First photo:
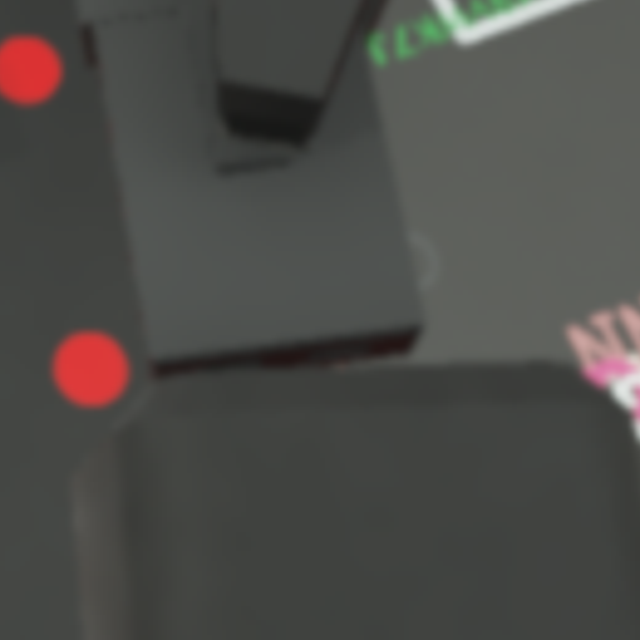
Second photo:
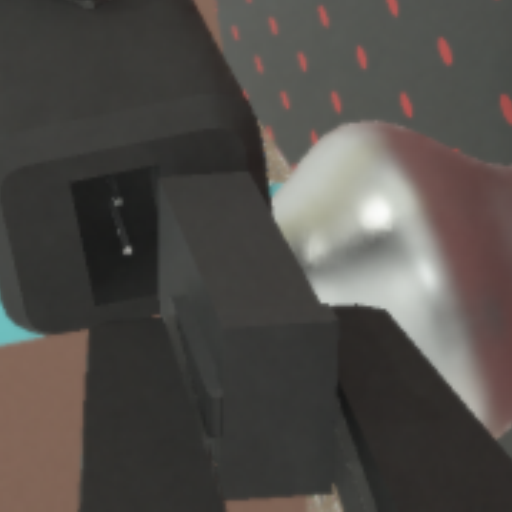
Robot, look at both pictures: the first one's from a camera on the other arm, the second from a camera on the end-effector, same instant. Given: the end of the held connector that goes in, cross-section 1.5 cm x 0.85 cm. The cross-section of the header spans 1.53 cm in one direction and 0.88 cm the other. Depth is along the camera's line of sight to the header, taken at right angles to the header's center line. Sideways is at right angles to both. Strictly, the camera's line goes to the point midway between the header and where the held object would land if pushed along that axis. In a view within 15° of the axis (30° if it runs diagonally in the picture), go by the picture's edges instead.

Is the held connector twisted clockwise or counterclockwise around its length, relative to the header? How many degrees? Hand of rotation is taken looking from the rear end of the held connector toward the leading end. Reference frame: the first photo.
9° clockwise
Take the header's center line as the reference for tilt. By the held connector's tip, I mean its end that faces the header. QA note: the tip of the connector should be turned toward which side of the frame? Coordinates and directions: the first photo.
Left
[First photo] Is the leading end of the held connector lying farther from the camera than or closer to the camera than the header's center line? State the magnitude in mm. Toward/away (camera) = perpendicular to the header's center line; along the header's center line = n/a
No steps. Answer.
6.4 mm farther
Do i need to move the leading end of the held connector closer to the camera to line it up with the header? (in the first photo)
yes
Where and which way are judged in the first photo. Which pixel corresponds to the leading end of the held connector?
(285, 360)
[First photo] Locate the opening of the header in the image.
(330, 402)
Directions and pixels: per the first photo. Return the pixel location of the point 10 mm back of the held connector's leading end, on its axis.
(251, 186)
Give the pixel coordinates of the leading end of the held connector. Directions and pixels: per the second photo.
(202, 241)
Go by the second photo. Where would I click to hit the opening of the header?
(126, 236)
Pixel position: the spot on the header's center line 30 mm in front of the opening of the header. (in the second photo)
(214, 502)
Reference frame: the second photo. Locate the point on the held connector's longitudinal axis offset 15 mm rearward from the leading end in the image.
(252, 352)
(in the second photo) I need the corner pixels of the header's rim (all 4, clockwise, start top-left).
(69, 182), (159, 164), (181, 289), (95, 306)
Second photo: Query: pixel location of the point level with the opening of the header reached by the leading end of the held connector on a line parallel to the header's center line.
(192, 218)
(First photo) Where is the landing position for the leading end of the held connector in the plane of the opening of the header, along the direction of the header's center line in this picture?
(293, 421)
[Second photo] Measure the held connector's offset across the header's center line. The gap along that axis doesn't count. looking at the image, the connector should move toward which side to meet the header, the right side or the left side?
the left side
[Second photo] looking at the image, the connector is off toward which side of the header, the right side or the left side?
the right side
